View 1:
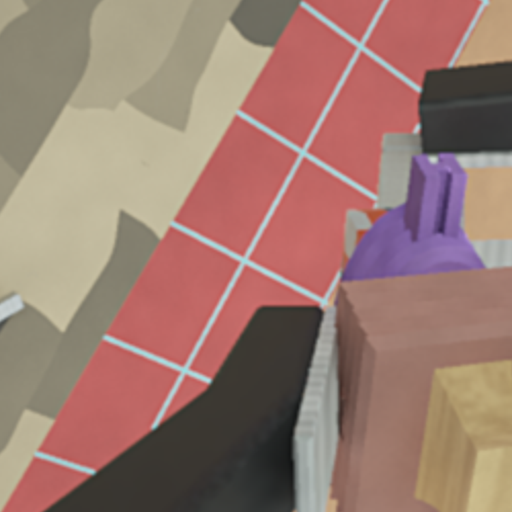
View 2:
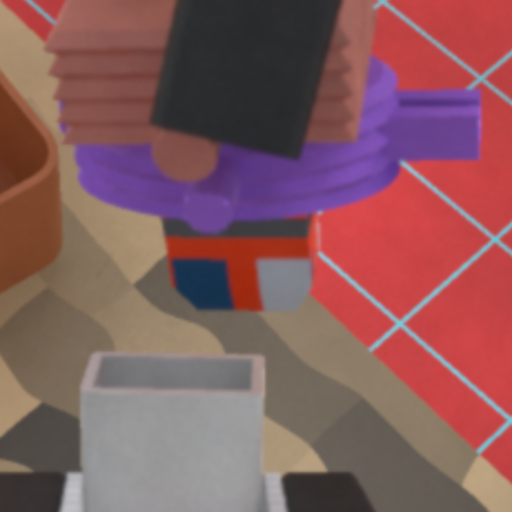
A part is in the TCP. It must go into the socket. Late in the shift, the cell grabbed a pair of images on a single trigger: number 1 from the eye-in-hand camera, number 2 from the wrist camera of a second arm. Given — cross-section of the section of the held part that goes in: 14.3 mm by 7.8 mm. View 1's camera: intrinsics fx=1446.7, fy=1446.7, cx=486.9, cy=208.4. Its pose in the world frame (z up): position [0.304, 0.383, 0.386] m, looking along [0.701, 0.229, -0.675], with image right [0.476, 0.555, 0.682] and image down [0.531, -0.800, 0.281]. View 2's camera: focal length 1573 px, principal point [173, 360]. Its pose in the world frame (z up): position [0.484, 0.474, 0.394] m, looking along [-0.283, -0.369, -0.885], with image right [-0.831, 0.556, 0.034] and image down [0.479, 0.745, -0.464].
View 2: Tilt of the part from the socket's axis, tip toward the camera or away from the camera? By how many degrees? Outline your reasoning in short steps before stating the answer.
If it were straight, the part would be seen about 72° from end-on
It's seen about 53° from end-on
Its tail end leans 72 - 53 = 19° toward the camera, so its tip points away from the camera
So: away, 19°

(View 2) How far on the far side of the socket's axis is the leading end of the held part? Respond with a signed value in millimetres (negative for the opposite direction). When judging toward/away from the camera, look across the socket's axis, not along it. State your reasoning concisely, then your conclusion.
View 2: tip at [250, 294], socket at [174, 372]
View 1: tip at [364, 242], socket at [421, 266]
Let g be the gap along the axis, d the offset away from view 2's camera, and s the offset to the right in view 2
s ≈ 7.7 mm
In view 2 it looks 8.1 mm out along the axis: 0.94 g + 0.35 d - 0.01 s = 8.1
In view 1 it looks -7.3 mm across the axis (right is positive): -1.0 d - 0.09 s = -7.3
Solving: g = 6.2 mm, d = 6.6 mm
So: 6.6

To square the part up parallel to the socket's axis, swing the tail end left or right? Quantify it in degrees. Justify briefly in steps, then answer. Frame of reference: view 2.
Tip at [250, 294]
10 mm back along its center line: [241, 215]
If it were straight, that would be at [251, 200]
The difference has a component of 10.3 px left
At about 9.9 px/mm, that's 10.3 / 9.9 = 1.0 mm
Its tail end leans asin(1.0 / 10) = 6° that way, so its tip points right
So: right, 6°

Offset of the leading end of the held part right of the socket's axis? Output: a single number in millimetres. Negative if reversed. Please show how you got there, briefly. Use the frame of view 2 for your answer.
Tip at [250, 294], socket at [174, 372]
Gap along the axis ≈ 6.3 mm
Pushed straight in, it lands at [249, 350]
Its miss has a component of 74.7 px right
Scale that way ≈ 9.65 px/mm
Offset = 74.7 / 9.65 = 7.7 mm
So: 7.7

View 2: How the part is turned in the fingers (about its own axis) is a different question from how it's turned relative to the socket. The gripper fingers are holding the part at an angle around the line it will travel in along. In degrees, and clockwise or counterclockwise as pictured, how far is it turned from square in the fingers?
8 degrees, clockwise

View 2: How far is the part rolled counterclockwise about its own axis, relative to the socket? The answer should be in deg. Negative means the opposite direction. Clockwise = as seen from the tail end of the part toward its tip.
-7

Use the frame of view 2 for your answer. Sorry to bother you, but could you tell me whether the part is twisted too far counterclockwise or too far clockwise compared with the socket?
Clockwise

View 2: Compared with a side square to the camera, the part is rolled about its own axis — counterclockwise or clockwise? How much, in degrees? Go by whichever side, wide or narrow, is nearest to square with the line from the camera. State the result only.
clockwise, 12°
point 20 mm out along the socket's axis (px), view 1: [418, 352]
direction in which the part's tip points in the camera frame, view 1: [-0.35, -0.53, 0.77]
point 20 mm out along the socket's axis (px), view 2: [173, 180]
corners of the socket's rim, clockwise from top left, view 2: [102, 355], [253, 358], [250, 391], [92, 387]
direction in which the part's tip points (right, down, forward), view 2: [0.12, 0.77, 0.63]
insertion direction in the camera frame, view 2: [0.01, 0.94, 0.35]
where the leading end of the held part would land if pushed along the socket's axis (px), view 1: [367, 218]

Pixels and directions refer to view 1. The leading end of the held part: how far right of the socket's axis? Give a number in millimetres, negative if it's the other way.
-7.5

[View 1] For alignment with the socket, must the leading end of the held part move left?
no
